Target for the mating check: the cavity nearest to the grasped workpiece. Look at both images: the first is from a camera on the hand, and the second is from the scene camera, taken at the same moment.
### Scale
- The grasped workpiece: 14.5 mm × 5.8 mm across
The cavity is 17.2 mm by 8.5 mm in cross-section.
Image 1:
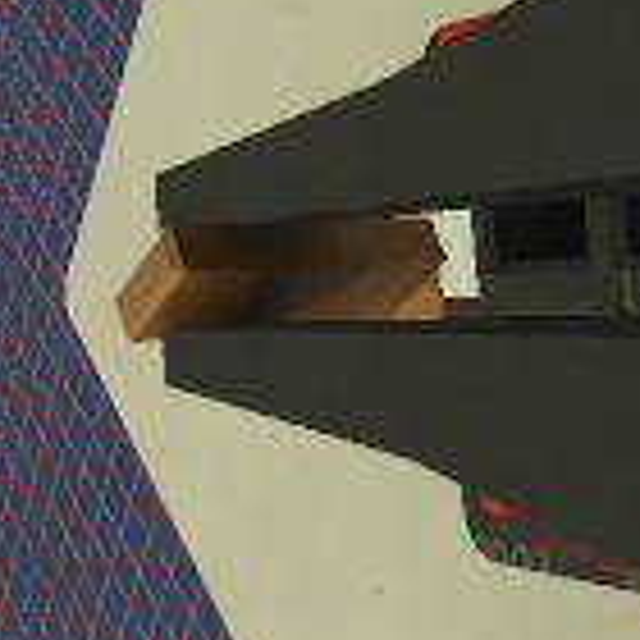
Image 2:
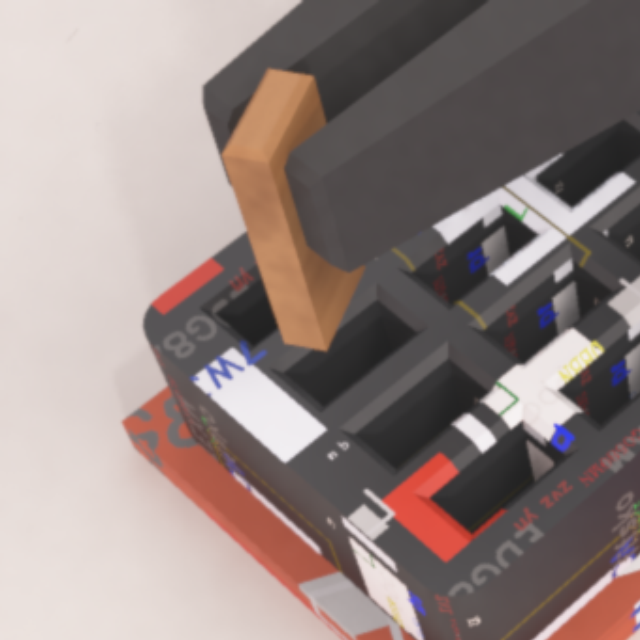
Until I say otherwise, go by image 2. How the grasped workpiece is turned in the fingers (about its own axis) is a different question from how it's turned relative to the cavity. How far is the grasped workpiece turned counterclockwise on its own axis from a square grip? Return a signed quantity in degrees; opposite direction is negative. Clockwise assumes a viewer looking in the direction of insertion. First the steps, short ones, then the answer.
Across its tip, its midline runs from (312, 307) to (340, 312)
Square in the fingers, that would run from (317, 302) to (336, 317)
So it's rolled about 29° counterclockwise
Final answer: +29
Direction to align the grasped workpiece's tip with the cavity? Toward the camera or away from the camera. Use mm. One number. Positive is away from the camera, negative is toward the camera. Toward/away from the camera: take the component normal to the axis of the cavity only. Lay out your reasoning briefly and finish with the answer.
Image 2: tip at (326, 309), cavity at (348, 346)
Image 1: tip at (412, 270), cavity at (529, 226)
Let g be the gap along the axis, d the offset away from image 2's camera, and s the offset to the right in image 2
s ≈ -1.3 mm
In image 2 it looks 5.3 mm out along the axis: 0.61 g + 0.79 d = 5.3
In image 1 it looks 13.9 mm out along the axis: 0.77 g - 0.3 d - 0.57 s = 13.9
Solving: g = 15.1 mm, d = -5.0 mm
Final answer: +5.0
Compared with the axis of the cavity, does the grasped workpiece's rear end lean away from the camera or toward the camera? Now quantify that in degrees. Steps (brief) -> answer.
If it were straight, the grasped workpiece would be seen about 39° from end-on
It's seen about 42° from end-on
Its rear end leans 42 - 39 = 3° away from the camera, so its tip points toward the camera
Final answer: away, 3°
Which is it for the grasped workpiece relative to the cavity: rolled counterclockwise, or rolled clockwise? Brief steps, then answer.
Across its tip, its midline runs from (312, 307) to (340, 312)
Matched to the cavity, that would run from (317, 302) to (336, 317)
So it's rolled about 29° counterclockwise
Final answer: counterclockwise
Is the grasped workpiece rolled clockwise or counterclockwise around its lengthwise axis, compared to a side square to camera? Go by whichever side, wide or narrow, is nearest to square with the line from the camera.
clockwise
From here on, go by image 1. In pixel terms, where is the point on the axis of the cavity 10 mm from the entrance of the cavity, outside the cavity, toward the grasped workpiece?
(462, 232)
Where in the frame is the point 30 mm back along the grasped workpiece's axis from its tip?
(188, 282)
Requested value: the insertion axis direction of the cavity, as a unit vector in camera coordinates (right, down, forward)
[0.86, -0.06, 0.51]
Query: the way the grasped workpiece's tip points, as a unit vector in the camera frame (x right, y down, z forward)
[0.84, -0.01, 0.54]
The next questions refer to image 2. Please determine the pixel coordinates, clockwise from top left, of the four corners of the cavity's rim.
(281, 366), (375, 293), (415, 326), (321, 401)
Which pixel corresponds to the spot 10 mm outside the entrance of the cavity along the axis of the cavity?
(334, 302)
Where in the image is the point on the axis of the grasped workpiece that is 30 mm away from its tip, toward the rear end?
(276, 143)
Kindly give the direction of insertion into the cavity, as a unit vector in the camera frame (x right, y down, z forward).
[0.02, 0.50, 0.87]
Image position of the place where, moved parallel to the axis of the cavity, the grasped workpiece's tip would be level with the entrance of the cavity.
(348, 377)
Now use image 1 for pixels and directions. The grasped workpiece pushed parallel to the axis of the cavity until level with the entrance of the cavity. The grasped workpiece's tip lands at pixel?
(514, 259)
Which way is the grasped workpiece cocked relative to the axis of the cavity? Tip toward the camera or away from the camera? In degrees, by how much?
away, 2°
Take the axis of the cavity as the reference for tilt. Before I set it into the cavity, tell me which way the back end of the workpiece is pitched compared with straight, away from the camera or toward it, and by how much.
Toward the camera by 2°
